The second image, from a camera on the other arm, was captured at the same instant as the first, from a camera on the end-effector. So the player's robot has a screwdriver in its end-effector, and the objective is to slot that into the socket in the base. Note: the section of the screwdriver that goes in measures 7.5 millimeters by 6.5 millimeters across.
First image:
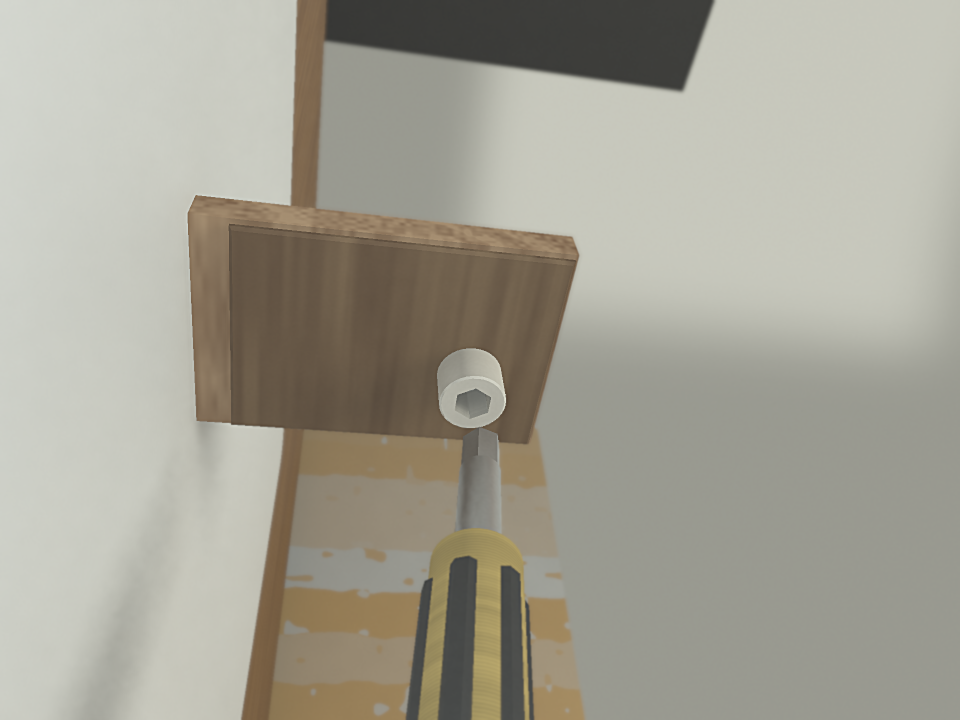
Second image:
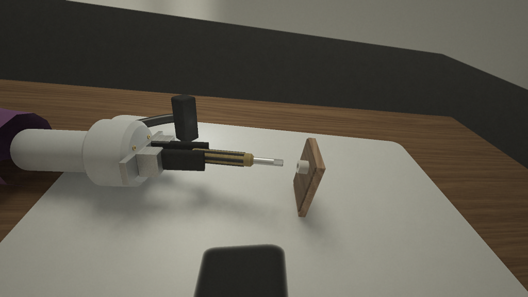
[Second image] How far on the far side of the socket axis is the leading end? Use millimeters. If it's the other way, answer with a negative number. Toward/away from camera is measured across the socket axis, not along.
2.4
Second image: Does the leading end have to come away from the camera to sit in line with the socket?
No
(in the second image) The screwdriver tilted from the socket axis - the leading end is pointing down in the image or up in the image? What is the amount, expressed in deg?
Up, 1°
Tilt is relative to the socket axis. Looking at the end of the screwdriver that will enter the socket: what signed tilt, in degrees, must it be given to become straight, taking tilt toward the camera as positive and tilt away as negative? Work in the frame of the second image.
-11°
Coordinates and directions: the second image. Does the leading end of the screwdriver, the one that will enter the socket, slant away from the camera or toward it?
toward
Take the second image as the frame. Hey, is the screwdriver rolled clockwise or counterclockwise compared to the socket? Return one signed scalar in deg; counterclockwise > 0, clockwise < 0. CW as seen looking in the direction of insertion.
15
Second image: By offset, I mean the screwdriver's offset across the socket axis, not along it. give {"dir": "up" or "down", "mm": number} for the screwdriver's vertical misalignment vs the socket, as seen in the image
{"dir": "up", "mm": 1.9}
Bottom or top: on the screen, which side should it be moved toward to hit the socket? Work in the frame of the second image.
bottom
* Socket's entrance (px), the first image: (472, 403)
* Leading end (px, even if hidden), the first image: (481, 442)
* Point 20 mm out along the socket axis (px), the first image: (481, 471)
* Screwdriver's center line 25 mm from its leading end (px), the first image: (478, 526)
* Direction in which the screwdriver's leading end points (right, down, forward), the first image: [0.02, -0.46, 0.89]
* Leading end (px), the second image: (283, 163)
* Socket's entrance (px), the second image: (297, 166)
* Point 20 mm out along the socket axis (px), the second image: (279, 164)
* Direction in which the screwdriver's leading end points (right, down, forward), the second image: [0.99, 0.09, -0.08]
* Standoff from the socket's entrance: 15.4 mm
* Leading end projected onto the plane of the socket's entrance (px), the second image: (297, 164)
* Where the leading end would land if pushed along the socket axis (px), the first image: (474, 392)
